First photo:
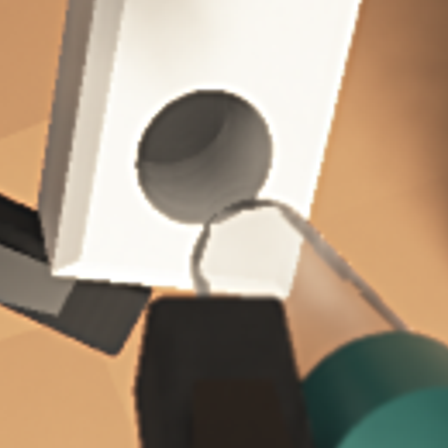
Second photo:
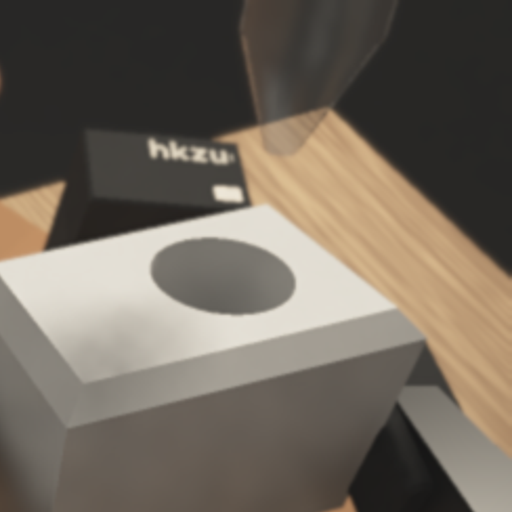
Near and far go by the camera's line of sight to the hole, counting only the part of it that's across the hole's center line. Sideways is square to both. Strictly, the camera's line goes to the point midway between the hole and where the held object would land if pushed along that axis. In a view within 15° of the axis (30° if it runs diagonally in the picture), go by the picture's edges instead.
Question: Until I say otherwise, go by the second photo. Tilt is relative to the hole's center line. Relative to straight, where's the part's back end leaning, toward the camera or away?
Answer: It's leaning away from the camera.

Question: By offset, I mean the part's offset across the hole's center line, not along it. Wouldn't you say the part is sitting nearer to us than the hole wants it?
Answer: No

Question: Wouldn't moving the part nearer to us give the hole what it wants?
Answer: Yes

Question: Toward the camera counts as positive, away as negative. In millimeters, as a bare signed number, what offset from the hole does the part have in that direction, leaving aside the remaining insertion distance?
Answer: -2.4

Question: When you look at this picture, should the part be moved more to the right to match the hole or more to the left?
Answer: left

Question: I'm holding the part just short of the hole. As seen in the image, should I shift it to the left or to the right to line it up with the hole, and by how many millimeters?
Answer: To the left, 1.8 mm

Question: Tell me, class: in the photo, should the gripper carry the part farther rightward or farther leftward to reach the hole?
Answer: It should carry it farther leftward.

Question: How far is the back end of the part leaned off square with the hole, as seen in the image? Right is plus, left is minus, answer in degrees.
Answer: -2°
